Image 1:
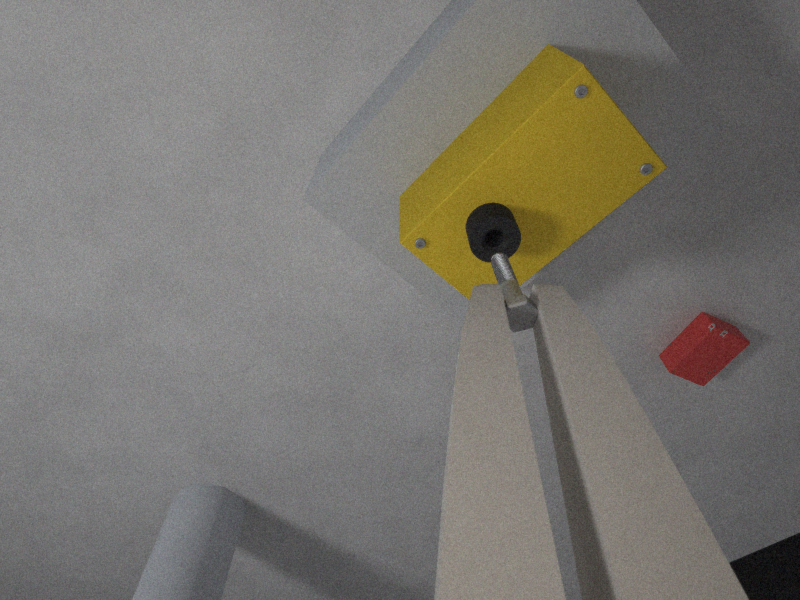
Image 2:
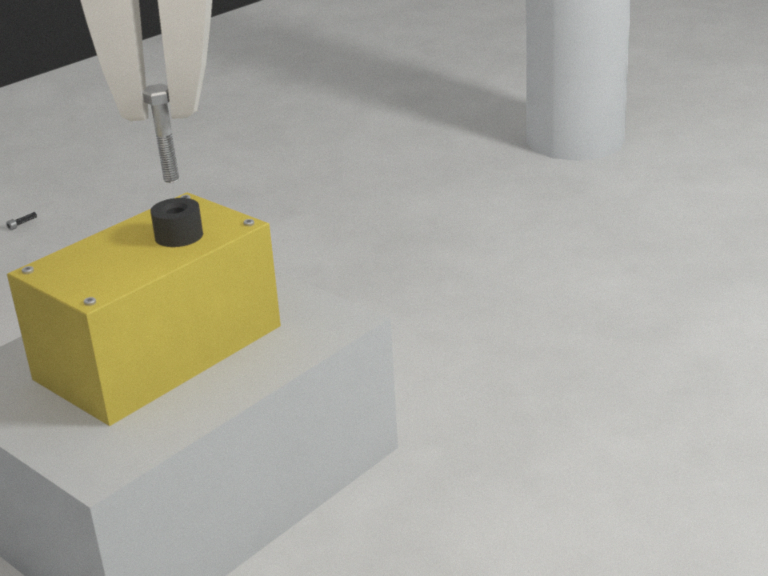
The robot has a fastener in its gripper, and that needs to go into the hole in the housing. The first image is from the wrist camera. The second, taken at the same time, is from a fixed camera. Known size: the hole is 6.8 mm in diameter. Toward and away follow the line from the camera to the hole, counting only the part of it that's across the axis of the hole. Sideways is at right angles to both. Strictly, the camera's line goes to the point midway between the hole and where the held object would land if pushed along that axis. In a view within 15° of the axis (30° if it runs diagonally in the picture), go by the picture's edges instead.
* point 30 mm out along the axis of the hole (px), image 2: (163, 132)
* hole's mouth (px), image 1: (495, 240)
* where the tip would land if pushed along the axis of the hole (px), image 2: (175, 205)
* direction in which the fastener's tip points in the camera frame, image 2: [0.05, 0.84, 0.54]
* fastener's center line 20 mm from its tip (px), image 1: (510, 289)

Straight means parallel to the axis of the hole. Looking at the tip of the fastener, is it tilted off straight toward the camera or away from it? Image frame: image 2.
Away

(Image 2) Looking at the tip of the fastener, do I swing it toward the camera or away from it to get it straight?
Toward
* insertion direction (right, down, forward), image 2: [0.05, 0.87, 0.49]

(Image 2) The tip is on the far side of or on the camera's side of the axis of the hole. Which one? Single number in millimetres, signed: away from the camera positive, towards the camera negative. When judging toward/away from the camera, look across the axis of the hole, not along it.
1.9

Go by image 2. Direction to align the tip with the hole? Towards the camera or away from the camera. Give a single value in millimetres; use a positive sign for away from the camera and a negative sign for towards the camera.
-1.9
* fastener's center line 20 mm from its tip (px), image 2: (163, 129)

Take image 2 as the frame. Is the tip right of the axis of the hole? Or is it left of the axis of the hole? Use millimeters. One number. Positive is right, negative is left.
0.4
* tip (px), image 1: (499, 260)
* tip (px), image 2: (171, 179)
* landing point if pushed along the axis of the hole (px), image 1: (494, 245)
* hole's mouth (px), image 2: (174, 208)
